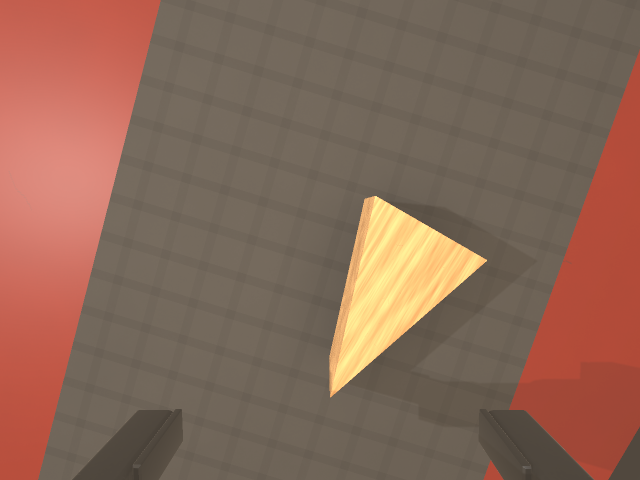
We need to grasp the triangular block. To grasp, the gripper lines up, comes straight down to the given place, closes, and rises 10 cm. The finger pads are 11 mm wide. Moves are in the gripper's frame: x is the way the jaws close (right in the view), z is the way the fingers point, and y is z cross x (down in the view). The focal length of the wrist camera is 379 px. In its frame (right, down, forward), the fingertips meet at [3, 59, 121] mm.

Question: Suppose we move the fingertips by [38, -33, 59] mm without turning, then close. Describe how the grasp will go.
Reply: It's held firmly, and lifts cleanly.

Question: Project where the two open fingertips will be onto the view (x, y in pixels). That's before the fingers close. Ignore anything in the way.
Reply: [309, 286] and [513, 285]

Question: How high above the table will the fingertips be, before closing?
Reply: 25 mm

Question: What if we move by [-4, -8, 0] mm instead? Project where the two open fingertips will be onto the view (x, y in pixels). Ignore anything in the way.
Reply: [168, 401] and [465, 401]

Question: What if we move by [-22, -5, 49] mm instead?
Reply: [175, 352] and [385, 351]

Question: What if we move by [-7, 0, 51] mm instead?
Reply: [210, 361] and [418, 360]

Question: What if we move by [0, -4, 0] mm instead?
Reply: [182, 411] and [478, 411]

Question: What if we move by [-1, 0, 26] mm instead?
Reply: [205, 387] and [449, 387]

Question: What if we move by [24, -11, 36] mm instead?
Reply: [273, 349] and [504, 349]
